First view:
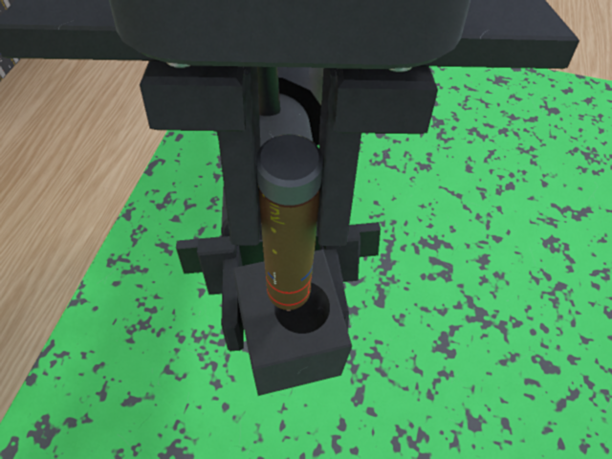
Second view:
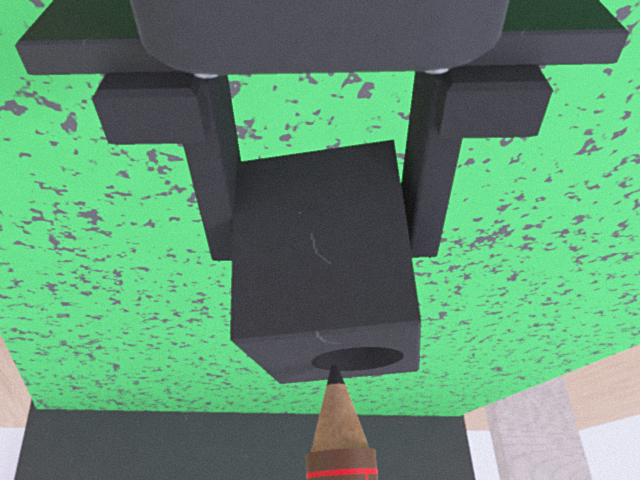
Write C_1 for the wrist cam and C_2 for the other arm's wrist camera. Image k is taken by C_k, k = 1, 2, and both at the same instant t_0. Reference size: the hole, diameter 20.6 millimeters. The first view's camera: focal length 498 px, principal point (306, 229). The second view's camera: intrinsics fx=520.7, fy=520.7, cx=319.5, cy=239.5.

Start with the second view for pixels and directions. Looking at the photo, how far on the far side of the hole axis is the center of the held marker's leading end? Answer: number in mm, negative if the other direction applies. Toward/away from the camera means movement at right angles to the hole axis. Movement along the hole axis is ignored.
+1

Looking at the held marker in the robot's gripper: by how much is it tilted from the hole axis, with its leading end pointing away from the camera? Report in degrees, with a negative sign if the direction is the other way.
0.0

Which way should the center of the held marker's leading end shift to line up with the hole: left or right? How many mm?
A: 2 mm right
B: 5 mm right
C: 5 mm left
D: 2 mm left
B

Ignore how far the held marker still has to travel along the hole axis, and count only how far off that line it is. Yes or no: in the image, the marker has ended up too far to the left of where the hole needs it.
Yes
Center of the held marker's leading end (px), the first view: (288, 309)
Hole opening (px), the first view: (302, 306)
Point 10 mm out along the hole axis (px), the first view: (302, 295)
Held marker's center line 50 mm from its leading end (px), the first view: (288, 242)
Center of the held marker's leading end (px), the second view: (334, 365)
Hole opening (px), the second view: (357, 359)
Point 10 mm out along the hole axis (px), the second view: (361, 406)
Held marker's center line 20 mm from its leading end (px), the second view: (341, 463)
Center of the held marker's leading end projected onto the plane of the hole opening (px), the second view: (334, 362)
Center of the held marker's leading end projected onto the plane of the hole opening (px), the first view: (288, 309)

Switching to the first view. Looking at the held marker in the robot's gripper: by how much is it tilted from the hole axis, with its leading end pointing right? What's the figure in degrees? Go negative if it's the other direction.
0.0
